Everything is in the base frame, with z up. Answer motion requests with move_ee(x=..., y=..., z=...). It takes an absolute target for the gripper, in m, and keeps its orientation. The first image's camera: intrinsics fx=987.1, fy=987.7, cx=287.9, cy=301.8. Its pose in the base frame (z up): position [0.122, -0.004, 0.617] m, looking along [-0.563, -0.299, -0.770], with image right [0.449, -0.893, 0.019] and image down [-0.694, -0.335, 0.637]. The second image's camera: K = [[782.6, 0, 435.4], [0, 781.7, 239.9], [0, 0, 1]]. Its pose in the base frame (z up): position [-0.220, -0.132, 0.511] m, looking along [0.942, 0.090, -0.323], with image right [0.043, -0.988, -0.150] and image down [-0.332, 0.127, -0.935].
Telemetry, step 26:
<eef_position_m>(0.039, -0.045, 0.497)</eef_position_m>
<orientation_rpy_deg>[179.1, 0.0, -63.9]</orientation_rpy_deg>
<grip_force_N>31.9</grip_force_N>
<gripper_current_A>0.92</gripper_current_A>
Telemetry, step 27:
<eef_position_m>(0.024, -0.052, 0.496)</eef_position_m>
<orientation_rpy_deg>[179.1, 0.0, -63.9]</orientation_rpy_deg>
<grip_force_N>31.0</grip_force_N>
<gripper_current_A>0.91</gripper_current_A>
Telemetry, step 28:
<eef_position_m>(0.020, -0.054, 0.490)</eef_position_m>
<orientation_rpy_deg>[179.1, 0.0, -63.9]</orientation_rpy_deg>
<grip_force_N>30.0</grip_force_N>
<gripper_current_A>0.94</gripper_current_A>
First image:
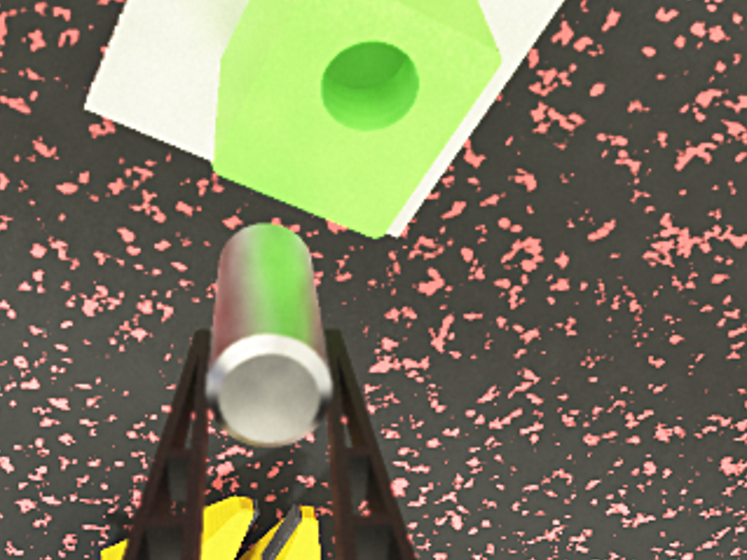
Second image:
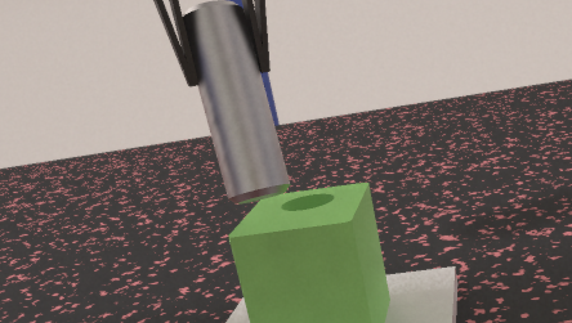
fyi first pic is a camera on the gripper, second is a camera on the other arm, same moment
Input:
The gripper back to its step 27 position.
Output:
move_ee(x=0.024, y=-0.052, z=0.496)
